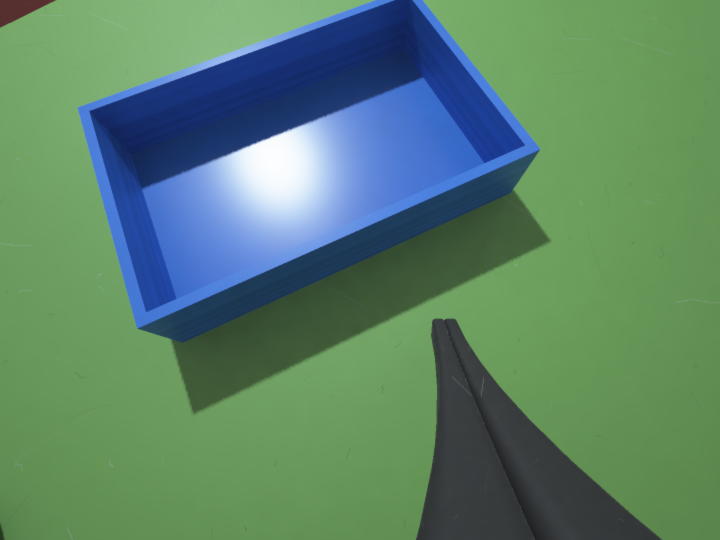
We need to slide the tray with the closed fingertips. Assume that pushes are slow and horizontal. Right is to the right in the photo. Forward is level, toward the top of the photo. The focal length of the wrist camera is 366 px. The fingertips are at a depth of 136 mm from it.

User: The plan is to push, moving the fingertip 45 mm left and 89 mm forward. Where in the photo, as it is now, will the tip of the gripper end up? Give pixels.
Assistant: (329, 133)

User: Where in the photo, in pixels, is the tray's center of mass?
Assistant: (307, 160)

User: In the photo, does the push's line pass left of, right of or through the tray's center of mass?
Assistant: Right of it

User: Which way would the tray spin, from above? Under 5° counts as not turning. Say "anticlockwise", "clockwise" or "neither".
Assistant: anticlockwise
